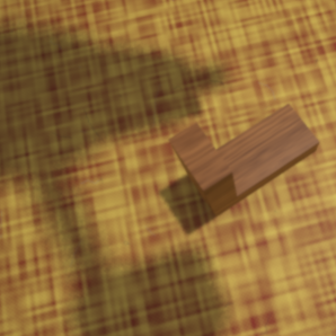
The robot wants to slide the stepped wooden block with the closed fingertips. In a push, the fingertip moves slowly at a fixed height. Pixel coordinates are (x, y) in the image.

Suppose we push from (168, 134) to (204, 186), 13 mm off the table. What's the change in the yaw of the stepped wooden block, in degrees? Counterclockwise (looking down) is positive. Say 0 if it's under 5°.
25
